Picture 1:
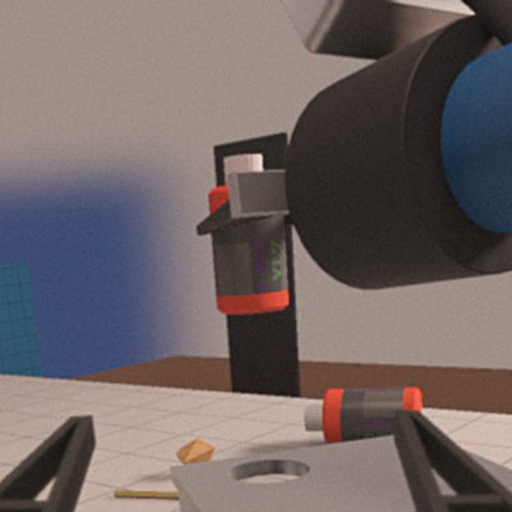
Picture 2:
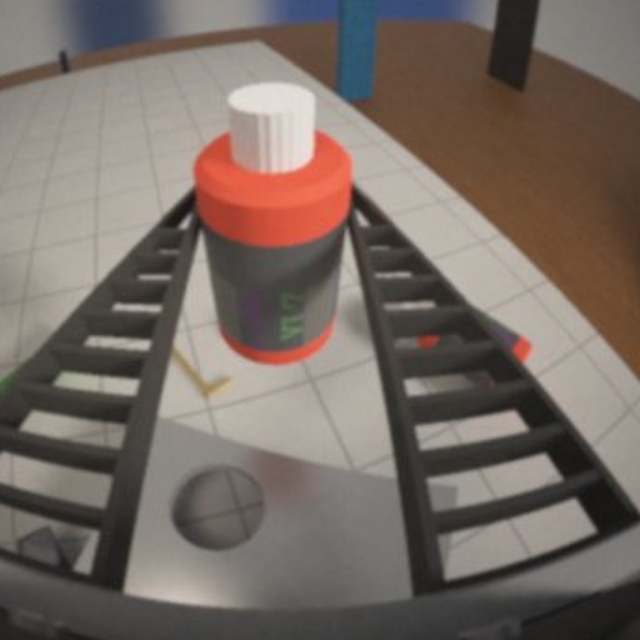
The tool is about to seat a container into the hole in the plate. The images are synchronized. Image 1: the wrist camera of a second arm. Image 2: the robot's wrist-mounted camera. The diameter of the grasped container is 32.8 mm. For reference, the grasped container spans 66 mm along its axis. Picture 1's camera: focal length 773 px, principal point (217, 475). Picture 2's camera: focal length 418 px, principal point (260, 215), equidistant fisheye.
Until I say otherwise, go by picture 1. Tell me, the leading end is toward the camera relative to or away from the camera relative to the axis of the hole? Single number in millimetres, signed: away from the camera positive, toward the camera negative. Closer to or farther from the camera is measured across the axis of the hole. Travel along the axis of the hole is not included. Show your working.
Picture 1: leading end at (252, 310), hole at (268, 470)
Picture 2: leading end at (276, 321), hole at (216, 506)
Let g be the gap along the axis, d the offset away from picture 1's camera, and s the offset to the right in picture 1
s ≈ -2.5 mm
In picture 1 it looks 73.9 mm out along the axis: 0.96 g + 0.28 d = 73.9
In picture 2 it looks 39.3 mm across the axis (right is positive): 0.91 d + 0.42 s = 39.3
Solving: g = 64.0 mm, d = 44.3 mm
=> 44.3
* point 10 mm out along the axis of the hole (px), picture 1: (267, 448)
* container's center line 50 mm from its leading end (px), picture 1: (245, 195)
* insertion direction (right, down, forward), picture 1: [0.08, 0.96, 0.28]
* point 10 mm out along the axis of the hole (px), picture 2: (212, 500)
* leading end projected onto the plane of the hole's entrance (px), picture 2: (277, 416)
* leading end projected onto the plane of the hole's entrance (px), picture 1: (261, 444)
